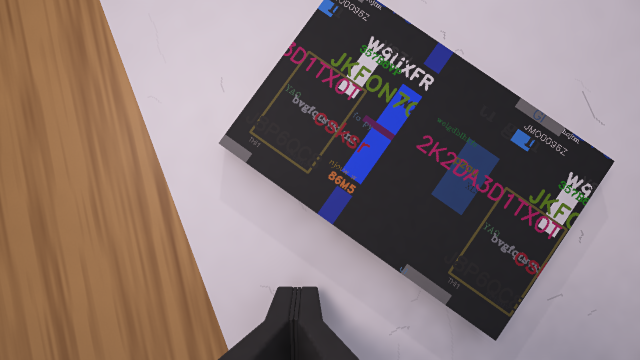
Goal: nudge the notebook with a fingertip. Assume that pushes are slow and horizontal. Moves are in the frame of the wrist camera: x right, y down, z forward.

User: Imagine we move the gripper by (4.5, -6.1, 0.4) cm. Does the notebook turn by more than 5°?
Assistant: No
